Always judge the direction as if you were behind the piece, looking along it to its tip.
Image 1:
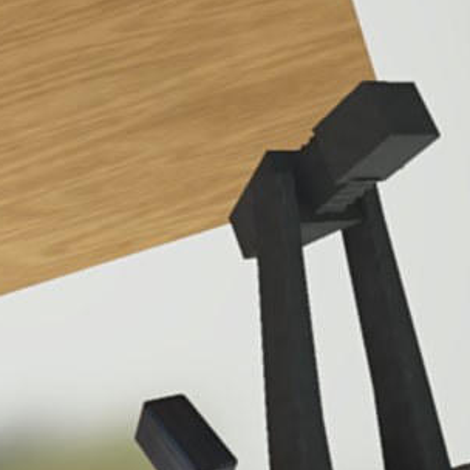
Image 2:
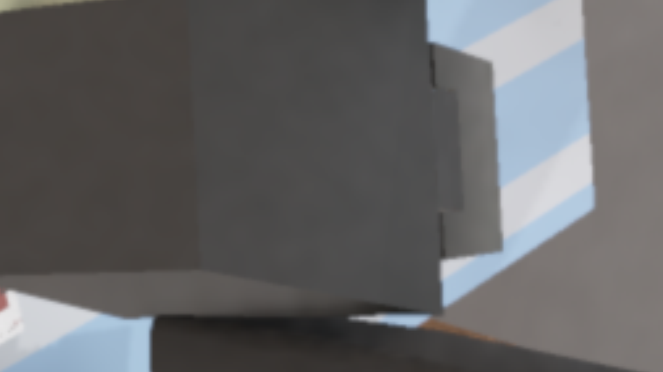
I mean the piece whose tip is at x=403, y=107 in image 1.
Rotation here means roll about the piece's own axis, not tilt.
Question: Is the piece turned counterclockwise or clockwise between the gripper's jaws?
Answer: counterclockwise
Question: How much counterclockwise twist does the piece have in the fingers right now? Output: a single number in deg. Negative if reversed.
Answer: 5
